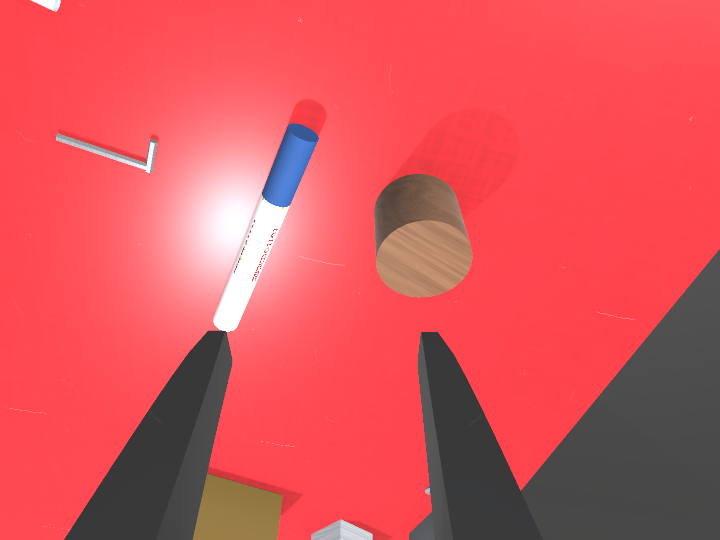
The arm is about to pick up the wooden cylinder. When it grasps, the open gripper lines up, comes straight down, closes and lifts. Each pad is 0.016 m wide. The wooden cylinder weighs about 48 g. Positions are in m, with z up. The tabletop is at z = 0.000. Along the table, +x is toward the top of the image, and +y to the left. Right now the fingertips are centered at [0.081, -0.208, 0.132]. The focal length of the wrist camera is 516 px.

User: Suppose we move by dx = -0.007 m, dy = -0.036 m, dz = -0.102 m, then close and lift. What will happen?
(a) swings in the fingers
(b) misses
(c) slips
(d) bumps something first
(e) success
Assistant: c

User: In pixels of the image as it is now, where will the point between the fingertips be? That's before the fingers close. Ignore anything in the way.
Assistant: [411, 202]
